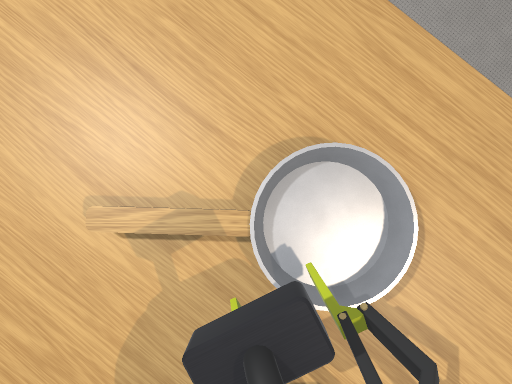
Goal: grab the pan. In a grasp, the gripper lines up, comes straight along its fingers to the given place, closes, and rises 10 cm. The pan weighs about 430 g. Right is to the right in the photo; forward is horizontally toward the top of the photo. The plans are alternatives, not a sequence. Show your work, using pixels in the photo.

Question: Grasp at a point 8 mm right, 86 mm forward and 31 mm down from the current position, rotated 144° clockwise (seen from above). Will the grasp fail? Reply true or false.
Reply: Open fingertips: [263, 213] and [296, 155]
Their height above the table: 6 mm
Way in: a finger hits the pan at [253, 208].
Answer: true

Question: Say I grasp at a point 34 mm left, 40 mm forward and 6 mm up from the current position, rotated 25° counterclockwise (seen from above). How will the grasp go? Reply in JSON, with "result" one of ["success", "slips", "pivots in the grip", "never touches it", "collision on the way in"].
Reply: Open fingertips: [207, 268] and [256, 209]
Their height above the table: 44 mm
Way in: clear.
Between the pads: nothing. They close 6 mm short of it.
Answer: {"result": "never touches it"}
